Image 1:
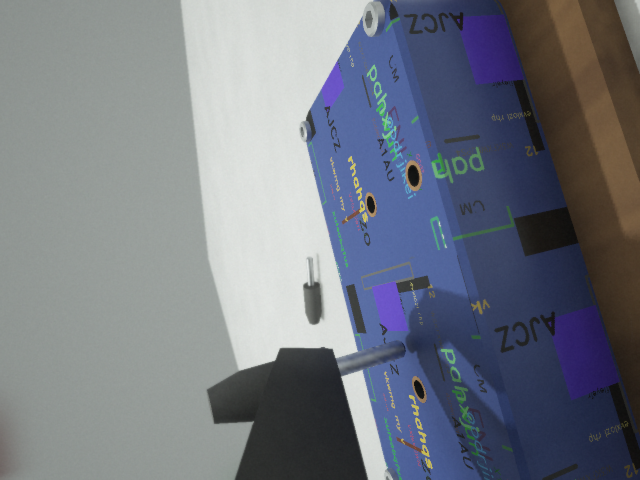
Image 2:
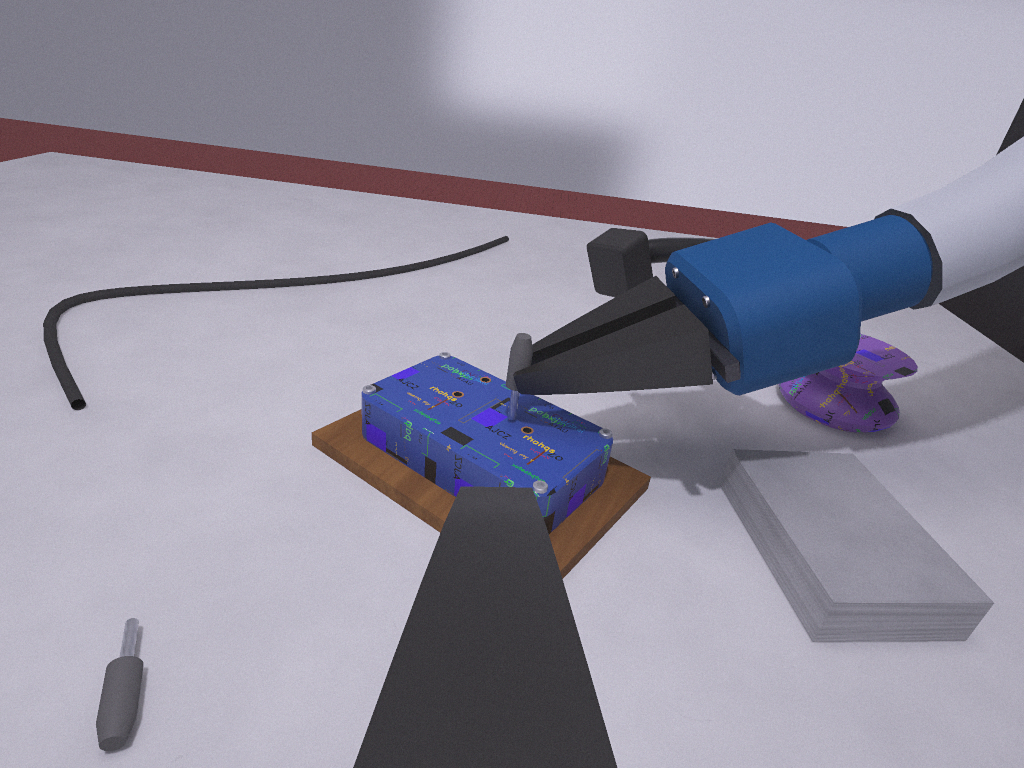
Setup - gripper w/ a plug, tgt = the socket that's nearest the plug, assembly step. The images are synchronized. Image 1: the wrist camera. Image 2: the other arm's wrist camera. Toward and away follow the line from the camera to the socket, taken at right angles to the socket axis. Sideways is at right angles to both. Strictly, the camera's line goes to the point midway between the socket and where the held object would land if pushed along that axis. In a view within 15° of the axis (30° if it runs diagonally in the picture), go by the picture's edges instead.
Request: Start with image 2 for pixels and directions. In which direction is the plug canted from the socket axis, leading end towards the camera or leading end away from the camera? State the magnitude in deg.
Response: towards, 1°

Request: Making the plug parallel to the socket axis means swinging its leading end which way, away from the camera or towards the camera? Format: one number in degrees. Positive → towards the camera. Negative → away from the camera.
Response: -1
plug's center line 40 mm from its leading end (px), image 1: (226, 401)
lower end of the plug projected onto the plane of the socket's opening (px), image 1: (408, 346)
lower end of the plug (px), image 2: (511, 418)

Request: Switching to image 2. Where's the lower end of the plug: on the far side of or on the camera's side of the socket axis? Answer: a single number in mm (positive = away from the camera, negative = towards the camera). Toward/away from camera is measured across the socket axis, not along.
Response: 6

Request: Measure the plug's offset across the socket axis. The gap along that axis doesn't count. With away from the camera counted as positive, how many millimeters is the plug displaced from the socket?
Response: 6 mm

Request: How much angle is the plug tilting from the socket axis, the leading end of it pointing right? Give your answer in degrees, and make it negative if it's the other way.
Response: -1

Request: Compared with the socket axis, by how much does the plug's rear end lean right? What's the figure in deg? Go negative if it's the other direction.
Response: 1
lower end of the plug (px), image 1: (402, 347)
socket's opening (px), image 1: (419, 389)
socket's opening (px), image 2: (527, 430)
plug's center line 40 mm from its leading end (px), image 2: (522, 342)
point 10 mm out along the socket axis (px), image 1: (379, 402)
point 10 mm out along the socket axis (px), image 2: (529, 412)
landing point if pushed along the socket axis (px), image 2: (511, 421)

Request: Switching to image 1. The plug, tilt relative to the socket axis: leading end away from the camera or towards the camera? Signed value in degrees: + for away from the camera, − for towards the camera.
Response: 1

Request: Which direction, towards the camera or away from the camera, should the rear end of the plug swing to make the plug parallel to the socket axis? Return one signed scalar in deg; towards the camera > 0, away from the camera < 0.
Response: -1

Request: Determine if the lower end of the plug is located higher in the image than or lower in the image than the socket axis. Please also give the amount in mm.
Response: higher, 10 mm
